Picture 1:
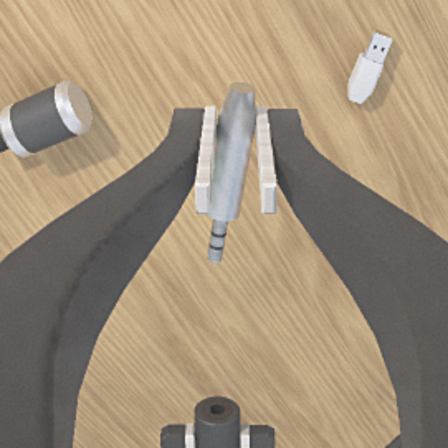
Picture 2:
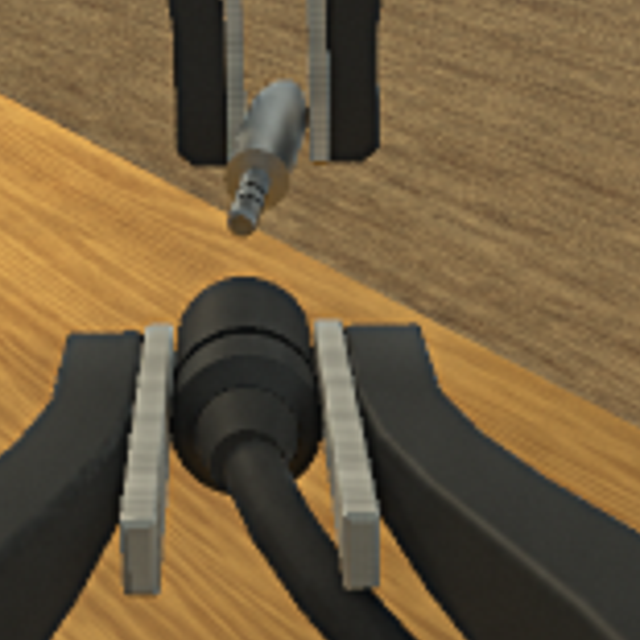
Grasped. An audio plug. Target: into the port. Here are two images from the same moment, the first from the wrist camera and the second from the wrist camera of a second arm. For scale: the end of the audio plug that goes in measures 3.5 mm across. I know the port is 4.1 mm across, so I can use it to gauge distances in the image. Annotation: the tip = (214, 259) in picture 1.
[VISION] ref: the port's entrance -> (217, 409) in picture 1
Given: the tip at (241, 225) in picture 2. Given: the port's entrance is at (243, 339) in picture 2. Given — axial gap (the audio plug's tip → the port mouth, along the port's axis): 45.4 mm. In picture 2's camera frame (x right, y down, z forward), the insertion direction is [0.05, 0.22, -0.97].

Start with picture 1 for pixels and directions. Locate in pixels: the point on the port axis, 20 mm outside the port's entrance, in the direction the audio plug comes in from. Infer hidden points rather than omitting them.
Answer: (215, 350)
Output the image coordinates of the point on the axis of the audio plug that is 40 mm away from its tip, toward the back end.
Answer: (239, 107)
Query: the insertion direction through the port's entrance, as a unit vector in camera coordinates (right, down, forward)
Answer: [-0.01, 0.97, 0.23]
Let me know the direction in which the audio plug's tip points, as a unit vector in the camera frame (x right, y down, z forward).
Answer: [-0.16, 0.92, 0.36]
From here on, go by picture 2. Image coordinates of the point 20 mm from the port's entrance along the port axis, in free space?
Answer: (242, 277)
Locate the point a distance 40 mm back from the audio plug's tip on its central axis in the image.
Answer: (280, 108)
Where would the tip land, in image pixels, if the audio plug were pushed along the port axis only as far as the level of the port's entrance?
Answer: (245, 352)
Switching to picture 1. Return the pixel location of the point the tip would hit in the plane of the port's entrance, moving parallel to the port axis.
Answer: (217, 406)
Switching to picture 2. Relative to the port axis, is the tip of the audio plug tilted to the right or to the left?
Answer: left
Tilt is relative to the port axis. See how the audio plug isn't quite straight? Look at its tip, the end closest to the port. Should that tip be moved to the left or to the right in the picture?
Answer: Right
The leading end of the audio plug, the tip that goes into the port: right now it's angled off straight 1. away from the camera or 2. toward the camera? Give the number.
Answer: 1
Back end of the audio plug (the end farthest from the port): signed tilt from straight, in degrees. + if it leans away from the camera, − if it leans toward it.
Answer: -8.2°
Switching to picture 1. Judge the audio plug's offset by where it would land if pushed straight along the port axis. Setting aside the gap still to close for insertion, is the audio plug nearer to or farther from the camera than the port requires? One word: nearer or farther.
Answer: farther
